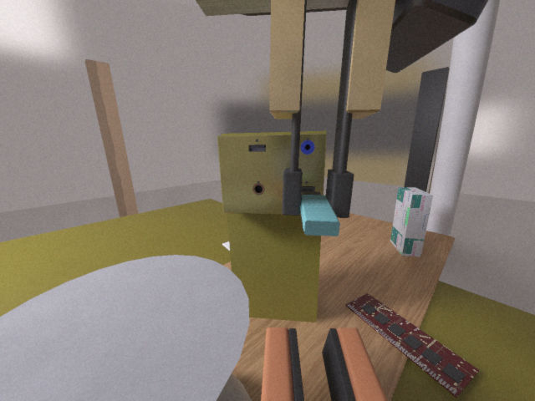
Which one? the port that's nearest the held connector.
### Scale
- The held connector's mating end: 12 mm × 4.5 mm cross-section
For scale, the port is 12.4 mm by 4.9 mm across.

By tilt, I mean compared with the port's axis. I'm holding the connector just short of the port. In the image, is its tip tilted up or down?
Up
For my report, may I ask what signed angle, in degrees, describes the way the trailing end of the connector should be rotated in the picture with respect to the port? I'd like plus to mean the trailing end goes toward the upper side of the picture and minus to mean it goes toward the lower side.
+3°
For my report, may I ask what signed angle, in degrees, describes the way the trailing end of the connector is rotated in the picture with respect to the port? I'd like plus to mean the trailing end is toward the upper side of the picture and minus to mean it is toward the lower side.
-3°
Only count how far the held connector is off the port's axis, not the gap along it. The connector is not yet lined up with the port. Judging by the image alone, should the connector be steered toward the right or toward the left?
Toward the left
